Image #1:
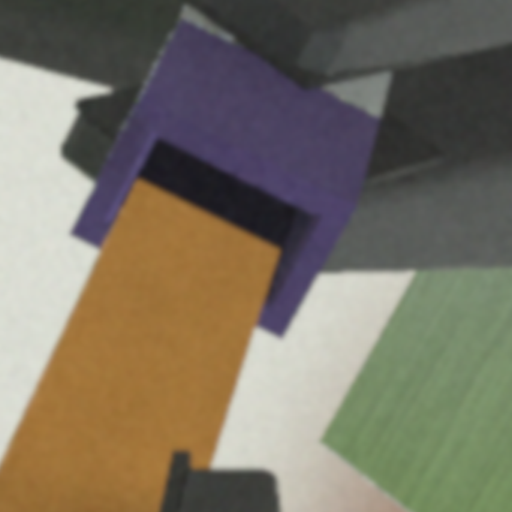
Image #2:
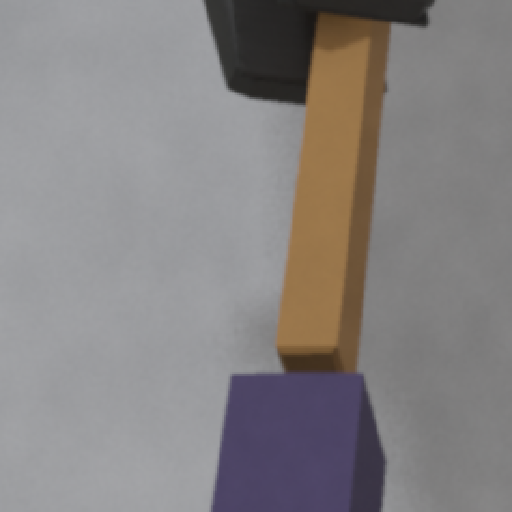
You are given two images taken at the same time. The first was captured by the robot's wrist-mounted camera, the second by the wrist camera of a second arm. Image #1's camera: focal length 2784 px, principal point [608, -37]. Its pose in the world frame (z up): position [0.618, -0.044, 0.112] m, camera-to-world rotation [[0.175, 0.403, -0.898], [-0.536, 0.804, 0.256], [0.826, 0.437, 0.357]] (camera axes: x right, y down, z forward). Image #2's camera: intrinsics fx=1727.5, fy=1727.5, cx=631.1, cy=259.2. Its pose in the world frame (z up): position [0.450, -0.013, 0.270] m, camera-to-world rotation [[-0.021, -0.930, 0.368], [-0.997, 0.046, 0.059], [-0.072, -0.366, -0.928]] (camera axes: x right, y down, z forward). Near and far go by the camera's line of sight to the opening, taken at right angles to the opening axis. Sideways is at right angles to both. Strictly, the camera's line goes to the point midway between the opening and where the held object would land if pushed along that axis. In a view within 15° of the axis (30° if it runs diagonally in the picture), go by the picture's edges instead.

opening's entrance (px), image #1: [212, 220]
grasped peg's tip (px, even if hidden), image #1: [192, 245]
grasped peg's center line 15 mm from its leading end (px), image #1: [142, 369]
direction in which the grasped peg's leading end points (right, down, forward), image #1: [0.01, -0.30, 0.96]
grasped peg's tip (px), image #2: [314, 380]
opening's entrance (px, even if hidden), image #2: [312, 419]
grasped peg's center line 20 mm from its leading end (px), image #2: [339, 160]
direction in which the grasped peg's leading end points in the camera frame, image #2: [0.00, 0.83, -0.56]
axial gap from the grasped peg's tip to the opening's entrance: 3 mm
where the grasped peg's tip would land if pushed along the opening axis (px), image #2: [309, 422]
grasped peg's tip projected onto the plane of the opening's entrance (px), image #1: [202, 219]
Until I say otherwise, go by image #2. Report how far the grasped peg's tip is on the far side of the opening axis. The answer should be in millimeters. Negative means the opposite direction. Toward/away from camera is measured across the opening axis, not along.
1
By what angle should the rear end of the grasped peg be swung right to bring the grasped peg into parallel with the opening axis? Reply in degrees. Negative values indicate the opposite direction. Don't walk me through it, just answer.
0
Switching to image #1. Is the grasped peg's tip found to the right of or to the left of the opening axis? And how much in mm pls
left, 1 mm
